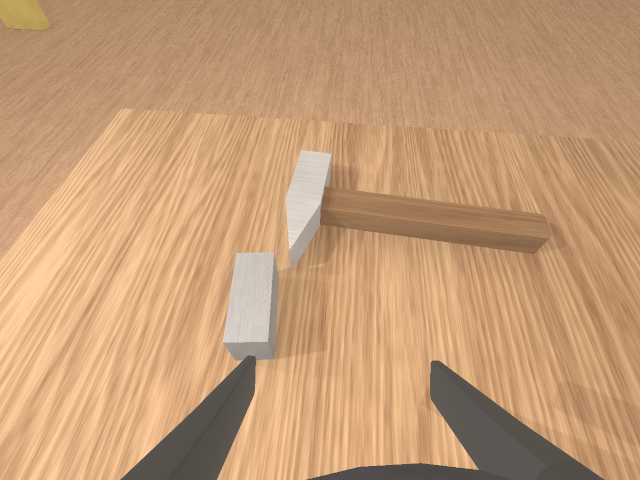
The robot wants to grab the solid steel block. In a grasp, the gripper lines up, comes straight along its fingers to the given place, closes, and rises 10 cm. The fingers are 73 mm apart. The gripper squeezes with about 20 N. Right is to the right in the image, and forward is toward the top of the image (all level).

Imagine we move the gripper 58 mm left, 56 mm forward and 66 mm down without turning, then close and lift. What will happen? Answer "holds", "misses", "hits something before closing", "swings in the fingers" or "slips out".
holds

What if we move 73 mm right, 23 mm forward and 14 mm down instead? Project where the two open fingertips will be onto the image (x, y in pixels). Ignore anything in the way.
(412, 332) and (559, 336)

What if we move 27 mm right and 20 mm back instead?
(318, 429) and (510, 435)

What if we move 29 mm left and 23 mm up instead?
(165, 358) and (367, 363)

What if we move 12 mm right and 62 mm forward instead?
(291, 250) and (428, 254)
